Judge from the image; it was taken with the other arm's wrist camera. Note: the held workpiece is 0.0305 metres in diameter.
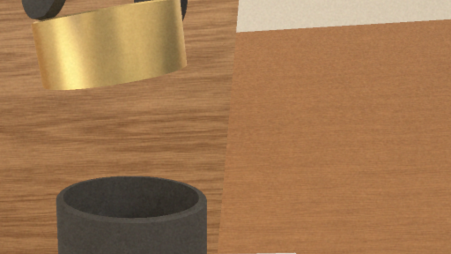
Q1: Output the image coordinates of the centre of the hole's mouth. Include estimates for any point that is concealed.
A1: [129, 194]
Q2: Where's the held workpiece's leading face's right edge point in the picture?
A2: [185, 63]
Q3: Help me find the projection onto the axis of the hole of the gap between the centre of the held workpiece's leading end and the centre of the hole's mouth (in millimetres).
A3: 27 mm
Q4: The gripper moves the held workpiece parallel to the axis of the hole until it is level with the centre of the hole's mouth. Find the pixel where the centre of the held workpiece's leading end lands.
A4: [116, 200]
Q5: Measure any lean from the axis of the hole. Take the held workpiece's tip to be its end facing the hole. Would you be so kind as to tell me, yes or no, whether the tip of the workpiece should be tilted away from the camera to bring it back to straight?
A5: No
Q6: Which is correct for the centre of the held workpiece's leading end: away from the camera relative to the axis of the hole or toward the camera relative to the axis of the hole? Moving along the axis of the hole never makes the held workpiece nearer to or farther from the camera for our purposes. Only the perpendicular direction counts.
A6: Toward
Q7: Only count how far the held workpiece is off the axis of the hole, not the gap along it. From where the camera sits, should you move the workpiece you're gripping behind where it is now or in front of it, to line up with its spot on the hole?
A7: Behind
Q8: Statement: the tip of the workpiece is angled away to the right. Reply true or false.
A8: true
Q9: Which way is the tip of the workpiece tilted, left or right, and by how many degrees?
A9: Right, 7 degrees
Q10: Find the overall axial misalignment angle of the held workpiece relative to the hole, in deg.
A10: 10°
